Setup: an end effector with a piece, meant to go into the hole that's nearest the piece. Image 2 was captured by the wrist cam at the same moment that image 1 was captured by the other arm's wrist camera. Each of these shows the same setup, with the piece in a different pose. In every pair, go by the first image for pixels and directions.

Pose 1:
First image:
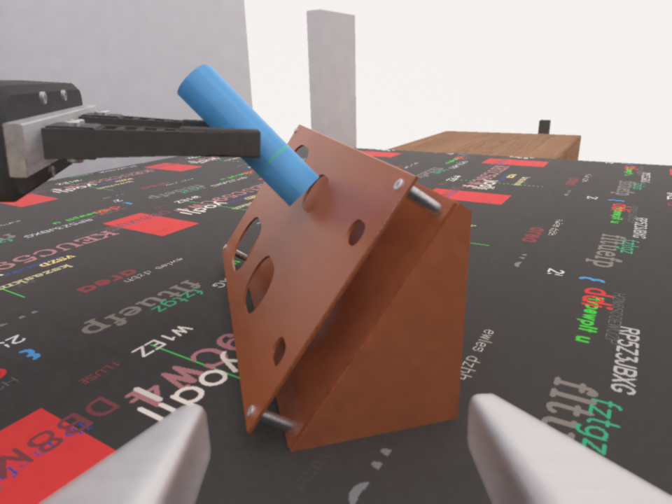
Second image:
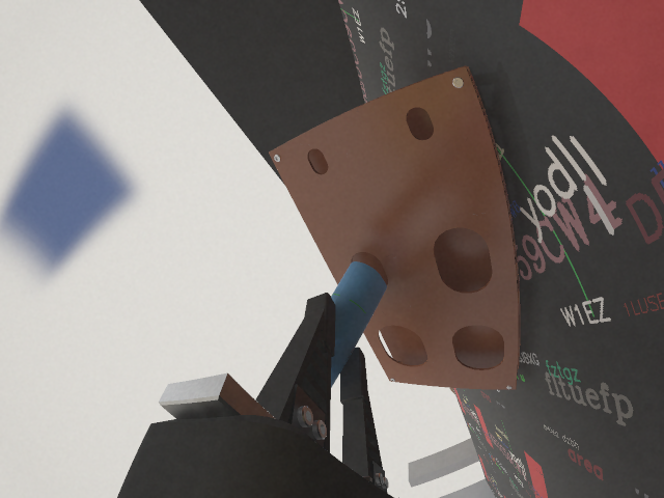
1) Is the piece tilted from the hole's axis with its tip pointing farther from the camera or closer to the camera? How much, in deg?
closer, 16°
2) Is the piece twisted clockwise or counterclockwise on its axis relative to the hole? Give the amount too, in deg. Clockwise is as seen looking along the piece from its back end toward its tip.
clockwise, 7°
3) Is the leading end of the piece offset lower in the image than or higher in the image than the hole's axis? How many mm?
lower, 1.9 mm
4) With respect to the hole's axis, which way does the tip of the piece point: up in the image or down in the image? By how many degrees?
down, 14°

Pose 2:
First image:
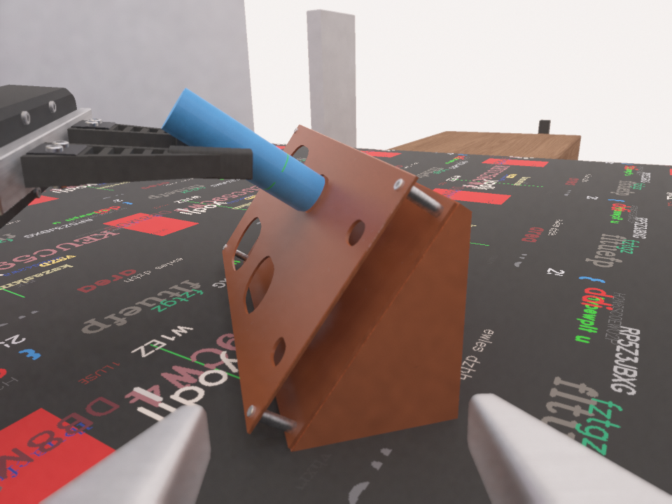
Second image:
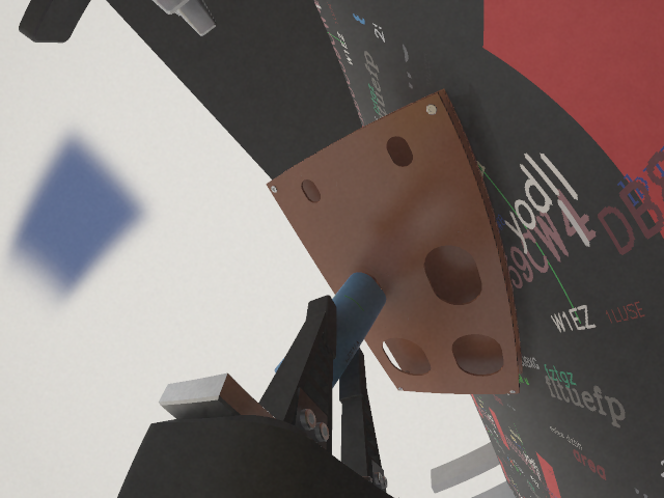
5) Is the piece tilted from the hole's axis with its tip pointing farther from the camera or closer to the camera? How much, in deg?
farther, 2°
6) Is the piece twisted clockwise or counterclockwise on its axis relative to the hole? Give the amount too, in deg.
counterclockwise, 14°
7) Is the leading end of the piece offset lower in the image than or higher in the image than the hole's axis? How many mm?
lower, 1.7 mm
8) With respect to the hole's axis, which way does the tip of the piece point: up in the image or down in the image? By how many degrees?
down, 1°
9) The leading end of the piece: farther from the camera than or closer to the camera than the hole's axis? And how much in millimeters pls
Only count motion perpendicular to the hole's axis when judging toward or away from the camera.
closer, 1.3 mm
